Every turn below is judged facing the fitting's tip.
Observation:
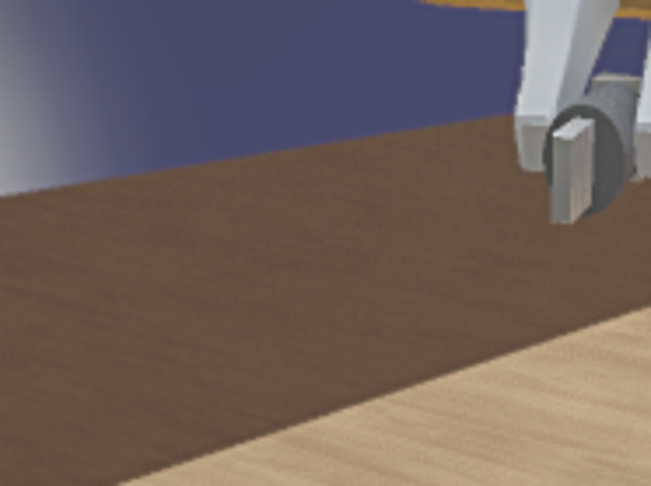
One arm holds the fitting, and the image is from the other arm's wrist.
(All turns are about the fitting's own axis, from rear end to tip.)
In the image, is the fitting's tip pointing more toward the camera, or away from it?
toward
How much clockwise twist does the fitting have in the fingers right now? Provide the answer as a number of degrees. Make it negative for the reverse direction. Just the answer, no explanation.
4.9
